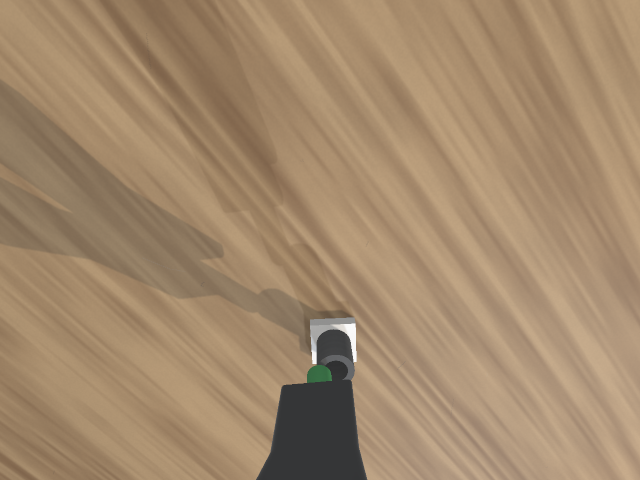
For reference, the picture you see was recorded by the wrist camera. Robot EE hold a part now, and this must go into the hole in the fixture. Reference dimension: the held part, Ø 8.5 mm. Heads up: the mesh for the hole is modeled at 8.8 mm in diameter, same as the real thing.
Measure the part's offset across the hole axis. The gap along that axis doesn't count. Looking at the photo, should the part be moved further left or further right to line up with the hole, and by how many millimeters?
Further right, 5.8 mm
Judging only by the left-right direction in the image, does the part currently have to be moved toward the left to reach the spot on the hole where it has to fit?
No
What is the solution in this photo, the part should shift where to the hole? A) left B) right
B
